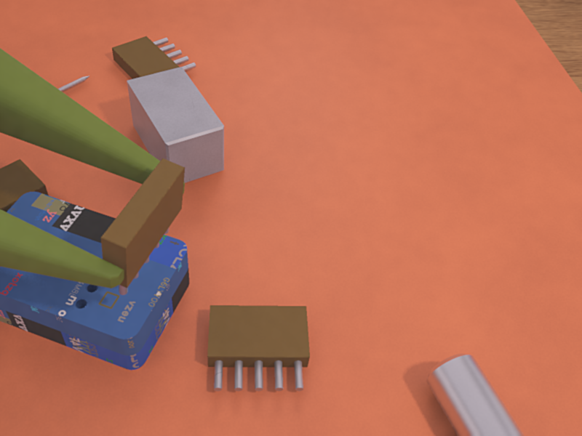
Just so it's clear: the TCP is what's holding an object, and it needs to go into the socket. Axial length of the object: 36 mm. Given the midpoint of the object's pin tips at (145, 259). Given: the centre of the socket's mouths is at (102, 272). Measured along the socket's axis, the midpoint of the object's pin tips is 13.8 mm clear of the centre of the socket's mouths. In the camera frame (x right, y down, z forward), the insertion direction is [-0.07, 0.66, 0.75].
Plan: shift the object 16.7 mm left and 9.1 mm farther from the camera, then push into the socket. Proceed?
No. Tilt the object's back end 5 degrees left and 4 degrees farther from the camera, pivoting on its bottom. Then make that move, and push it straight in.
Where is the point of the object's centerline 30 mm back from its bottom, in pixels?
(145, 211)
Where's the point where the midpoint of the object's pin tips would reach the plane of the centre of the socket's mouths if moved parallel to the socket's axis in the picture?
(148, 280)
